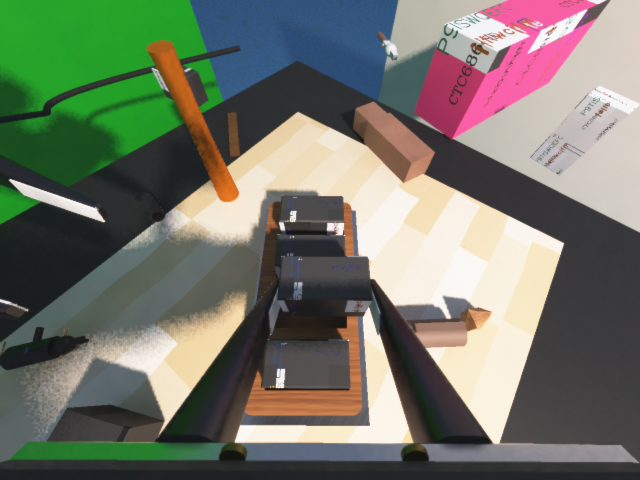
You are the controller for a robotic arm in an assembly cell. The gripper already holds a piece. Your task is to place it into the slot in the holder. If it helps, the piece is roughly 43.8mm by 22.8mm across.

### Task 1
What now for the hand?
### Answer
Shift the piece 9 mm to the left and 3 mm nearer to the camera. Then guide it straight in.
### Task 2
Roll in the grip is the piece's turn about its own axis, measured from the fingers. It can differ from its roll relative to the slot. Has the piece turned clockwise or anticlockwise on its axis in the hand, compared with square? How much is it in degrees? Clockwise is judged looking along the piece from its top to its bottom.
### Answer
0°
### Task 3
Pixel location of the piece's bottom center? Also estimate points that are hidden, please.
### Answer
(324, 297)
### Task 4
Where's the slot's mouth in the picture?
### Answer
(309, 307)
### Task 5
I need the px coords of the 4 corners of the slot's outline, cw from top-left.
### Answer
(274, 288), (345, 289), (347, 328), (270, 328)
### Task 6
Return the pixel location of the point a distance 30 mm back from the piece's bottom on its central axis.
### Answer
(324, 278)
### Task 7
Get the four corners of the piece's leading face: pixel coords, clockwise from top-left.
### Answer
(290, 280), (359, 280), (361, 315), (287, 315)
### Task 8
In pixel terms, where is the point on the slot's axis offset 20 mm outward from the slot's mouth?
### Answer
(308, 297)
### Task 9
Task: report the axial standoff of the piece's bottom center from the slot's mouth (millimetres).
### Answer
12 mm
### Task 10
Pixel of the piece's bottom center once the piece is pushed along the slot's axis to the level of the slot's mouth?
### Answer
(324, 303)
